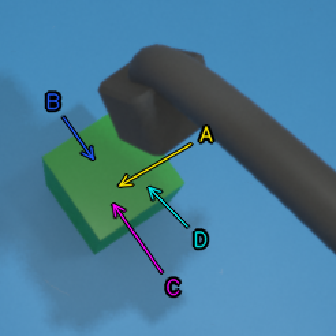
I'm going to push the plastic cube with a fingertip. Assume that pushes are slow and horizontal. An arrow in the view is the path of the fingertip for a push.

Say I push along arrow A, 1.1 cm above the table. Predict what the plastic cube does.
It slides along with almost no turn.
